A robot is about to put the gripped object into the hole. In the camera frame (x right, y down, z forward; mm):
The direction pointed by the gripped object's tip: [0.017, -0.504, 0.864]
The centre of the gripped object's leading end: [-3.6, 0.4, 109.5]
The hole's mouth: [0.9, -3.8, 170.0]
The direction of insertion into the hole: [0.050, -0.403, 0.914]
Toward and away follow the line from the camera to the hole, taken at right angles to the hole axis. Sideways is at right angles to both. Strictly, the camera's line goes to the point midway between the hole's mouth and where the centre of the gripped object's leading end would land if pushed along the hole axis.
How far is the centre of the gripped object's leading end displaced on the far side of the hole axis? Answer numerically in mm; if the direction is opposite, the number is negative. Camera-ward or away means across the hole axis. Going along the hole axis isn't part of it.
-20.1

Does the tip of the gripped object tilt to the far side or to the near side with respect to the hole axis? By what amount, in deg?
Near side, 6°

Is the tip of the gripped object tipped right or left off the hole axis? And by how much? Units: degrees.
Left, 3°

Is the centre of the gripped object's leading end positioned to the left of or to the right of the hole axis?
Left
